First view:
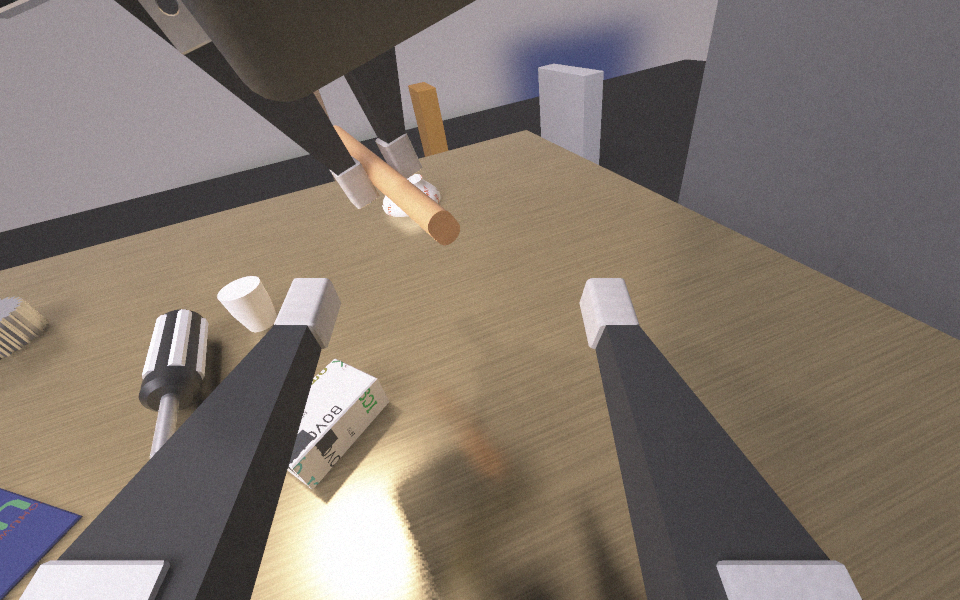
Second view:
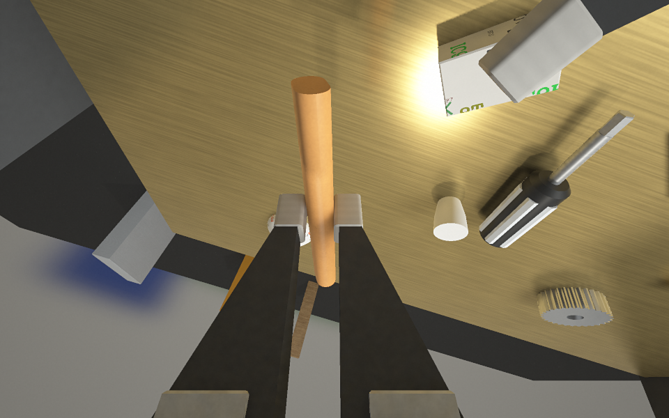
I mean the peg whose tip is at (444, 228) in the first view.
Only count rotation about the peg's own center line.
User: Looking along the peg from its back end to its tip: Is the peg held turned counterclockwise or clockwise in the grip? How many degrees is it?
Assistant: clockwise, 15°
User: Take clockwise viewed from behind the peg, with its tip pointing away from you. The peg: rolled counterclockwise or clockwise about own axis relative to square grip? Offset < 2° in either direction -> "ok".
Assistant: clockwise
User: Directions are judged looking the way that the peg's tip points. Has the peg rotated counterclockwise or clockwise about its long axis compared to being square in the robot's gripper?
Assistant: clockwise
